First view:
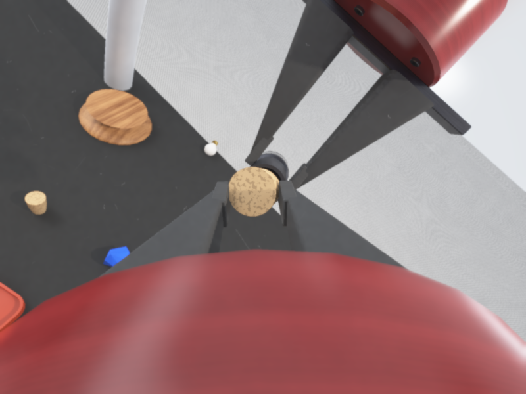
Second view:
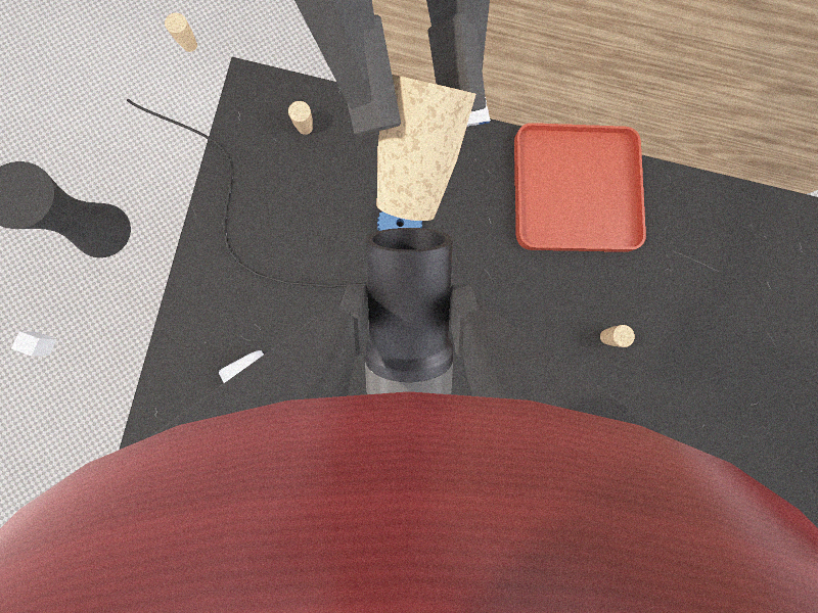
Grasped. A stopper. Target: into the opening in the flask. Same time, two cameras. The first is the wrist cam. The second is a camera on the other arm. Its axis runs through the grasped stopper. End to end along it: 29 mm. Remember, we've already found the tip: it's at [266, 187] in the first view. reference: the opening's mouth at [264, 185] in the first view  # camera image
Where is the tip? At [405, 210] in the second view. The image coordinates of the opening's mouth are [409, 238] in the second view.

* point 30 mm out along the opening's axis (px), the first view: [258, 200]
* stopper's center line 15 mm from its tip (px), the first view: [259, 189]
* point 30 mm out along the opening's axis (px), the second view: [409, 112]
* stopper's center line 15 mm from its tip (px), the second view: [418, 148]
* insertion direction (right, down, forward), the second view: [0.00, 0.91, 0.42]
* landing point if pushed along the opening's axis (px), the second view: [405, 240]
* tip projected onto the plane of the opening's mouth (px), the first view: [267, 184]
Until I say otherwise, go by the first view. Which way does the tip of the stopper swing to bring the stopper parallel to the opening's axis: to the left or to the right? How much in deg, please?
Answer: left, 7°
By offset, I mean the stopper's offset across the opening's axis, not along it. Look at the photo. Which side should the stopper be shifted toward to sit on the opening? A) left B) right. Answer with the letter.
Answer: A
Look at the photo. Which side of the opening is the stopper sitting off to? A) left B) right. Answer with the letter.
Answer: B
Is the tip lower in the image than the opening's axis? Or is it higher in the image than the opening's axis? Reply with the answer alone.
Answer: higher
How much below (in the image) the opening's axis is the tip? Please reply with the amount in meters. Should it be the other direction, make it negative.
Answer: -0.001
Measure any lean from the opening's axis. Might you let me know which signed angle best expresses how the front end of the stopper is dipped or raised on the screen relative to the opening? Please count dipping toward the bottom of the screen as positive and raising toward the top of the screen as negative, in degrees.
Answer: +9°
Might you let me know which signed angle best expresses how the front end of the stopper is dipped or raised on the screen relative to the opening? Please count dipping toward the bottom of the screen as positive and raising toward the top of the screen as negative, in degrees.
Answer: +9°
